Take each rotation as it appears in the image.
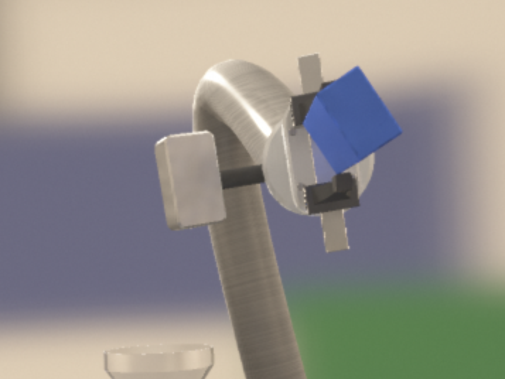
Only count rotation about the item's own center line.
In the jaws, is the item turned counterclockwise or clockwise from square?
Counterclockwise
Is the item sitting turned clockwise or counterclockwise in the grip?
Counterclockwise
